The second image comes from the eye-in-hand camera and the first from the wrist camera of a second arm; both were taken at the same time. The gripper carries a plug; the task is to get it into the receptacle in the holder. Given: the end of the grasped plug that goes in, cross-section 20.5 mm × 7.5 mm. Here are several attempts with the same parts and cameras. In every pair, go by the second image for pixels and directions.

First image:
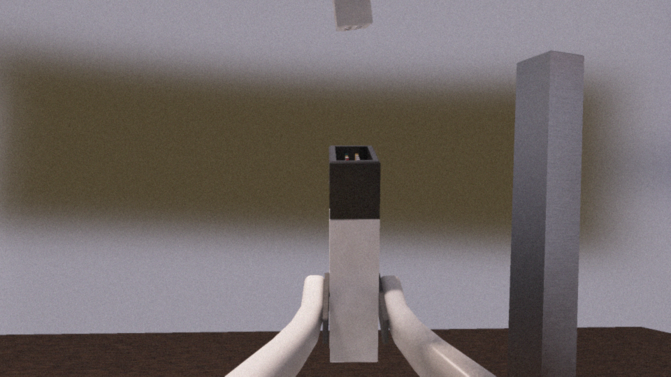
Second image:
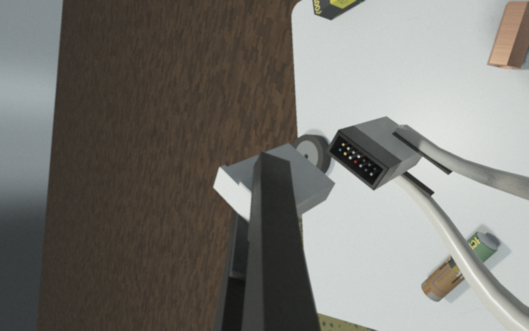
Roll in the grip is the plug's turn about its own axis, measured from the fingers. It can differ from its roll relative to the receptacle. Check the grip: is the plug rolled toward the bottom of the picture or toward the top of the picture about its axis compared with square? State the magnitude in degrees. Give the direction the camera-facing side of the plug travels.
0°
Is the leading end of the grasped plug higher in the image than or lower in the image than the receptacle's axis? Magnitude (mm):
Higher, 3 mm
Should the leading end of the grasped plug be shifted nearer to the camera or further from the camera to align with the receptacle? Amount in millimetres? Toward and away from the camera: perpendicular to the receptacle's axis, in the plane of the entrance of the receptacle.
Nearer, 2 mm
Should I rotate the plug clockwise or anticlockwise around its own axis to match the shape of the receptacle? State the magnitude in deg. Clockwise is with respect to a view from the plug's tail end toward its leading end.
0°
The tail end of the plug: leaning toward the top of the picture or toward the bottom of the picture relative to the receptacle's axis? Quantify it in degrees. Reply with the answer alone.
Down, 3°
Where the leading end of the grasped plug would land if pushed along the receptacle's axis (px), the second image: (348, 154)
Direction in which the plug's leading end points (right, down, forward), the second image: [0.68, -0.29, 0.67]
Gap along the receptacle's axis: 28 mm

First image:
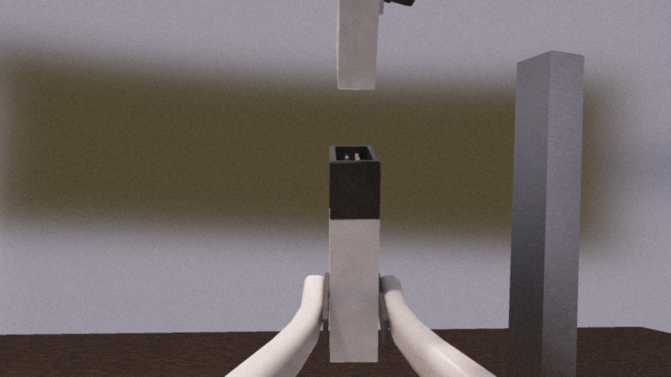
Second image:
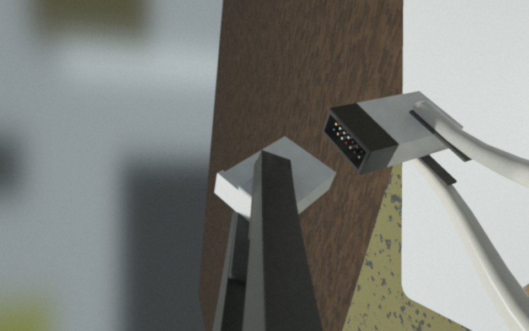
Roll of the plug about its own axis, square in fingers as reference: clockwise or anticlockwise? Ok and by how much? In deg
Anticlockwise, 3°
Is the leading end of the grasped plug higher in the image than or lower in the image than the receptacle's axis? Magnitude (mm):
Lower, 4 mm
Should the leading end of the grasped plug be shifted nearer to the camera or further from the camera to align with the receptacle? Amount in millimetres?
Further, 3 mm
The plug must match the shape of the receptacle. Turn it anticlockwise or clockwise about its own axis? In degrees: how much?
0°
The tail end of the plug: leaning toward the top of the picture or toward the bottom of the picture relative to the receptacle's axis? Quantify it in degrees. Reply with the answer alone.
Down, 14°
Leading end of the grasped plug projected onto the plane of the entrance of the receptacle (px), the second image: (352, 150)
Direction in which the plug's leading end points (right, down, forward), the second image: [0.66, -0.42, 0.62]
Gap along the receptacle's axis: 19 mm
